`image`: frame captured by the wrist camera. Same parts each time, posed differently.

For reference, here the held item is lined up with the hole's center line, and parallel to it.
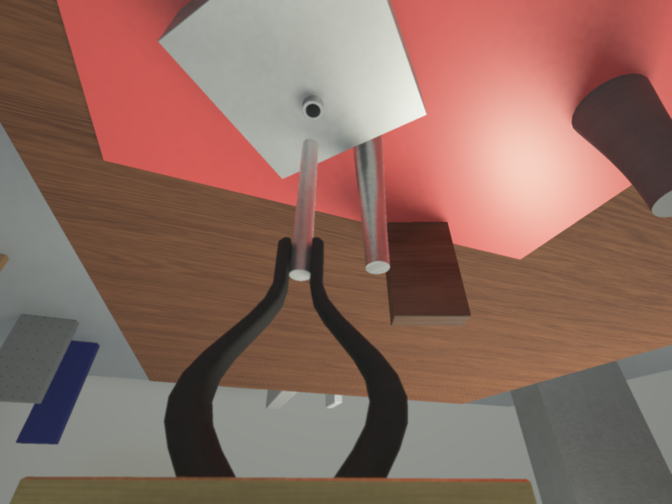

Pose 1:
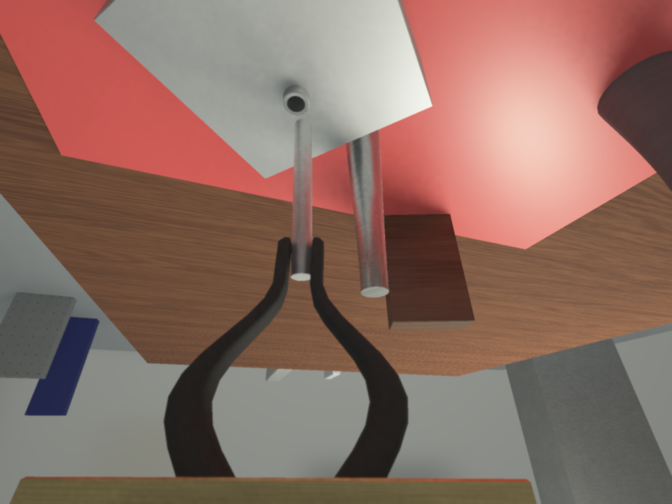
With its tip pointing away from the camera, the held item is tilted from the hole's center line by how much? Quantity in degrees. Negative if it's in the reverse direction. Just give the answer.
-5
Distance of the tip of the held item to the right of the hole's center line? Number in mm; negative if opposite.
4
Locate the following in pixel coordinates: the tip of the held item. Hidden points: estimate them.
(303, 125)
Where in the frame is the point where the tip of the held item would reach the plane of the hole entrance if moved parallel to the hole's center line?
(303, 117)
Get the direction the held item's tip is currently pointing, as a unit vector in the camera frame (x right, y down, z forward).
[-0.03, -0.91, 0.41]
